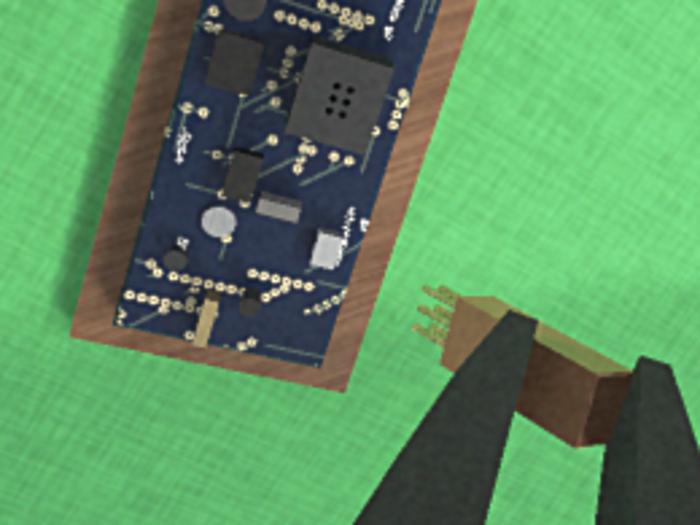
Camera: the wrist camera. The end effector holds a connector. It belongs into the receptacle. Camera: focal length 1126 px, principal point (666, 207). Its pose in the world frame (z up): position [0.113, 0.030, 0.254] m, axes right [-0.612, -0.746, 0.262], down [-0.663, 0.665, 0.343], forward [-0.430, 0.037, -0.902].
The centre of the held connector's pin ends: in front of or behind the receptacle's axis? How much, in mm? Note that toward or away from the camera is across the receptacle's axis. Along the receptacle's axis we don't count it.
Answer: 4.7 mm behind
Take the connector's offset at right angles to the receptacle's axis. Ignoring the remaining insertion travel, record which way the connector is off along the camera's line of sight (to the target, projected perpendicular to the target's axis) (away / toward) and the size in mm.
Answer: Away, 4.7 mm
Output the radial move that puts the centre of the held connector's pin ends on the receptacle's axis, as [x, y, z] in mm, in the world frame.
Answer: [10.2, 4.9, 0.0]
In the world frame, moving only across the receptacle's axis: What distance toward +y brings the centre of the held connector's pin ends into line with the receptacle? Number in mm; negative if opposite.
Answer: 4.9
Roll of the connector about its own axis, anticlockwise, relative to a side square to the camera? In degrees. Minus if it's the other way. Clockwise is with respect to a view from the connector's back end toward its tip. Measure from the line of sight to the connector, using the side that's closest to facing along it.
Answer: 23
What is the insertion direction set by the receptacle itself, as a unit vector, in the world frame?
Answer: [0.00, 0.00, -1.00]
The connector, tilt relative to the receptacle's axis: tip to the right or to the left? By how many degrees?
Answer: 32 deg left
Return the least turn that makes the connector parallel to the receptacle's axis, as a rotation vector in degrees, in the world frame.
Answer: [-23, 23, 0]
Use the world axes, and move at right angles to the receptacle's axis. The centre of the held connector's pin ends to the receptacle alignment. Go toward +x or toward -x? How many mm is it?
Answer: 10.2 mm +x
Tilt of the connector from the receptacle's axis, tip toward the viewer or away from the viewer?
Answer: toward
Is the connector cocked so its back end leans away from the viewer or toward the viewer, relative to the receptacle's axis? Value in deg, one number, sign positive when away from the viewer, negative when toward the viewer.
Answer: 3
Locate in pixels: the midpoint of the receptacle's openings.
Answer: (339, 100)
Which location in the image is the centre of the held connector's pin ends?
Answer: (428, 307)
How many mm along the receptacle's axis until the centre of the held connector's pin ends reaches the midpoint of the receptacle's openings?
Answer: Hard to tell from nearly end-on: about 81 to 105 mm. A look from the side would settle it.
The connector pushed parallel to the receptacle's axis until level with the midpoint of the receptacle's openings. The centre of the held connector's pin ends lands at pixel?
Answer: (396, 120)
